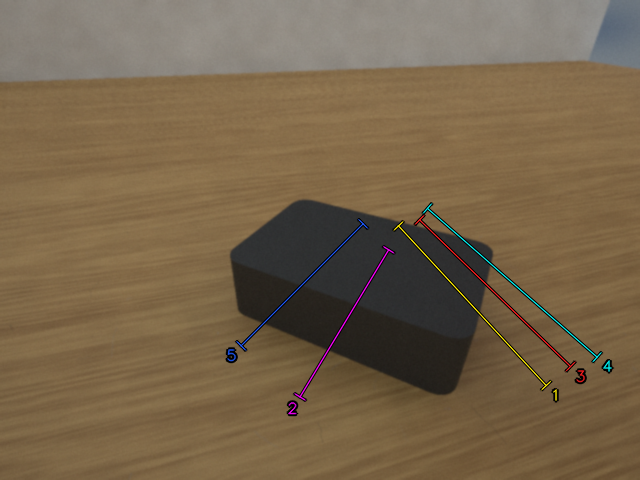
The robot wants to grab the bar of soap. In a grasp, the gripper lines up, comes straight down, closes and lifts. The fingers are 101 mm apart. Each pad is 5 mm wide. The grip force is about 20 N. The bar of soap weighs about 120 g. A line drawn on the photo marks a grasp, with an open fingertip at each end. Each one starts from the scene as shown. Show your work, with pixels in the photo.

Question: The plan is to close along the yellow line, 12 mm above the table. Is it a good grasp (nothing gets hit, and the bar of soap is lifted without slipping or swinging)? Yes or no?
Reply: Open fingertips: (398, 225) and (546, 385)
Way in: clear.
The fingers overlap it by 16 mm from their tips.
They meet a corner or a slope.
That's too steep for friction to hold.
Answer: No

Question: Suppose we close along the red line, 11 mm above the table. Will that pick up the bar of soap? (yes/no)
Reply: Open fingertips: (419, 219) and (570, 366)
Way in: clear.
The fingers overlap it by 17 mm from their tips.
They only catch its edge, so the first finger pushes it aside.
Answer: no
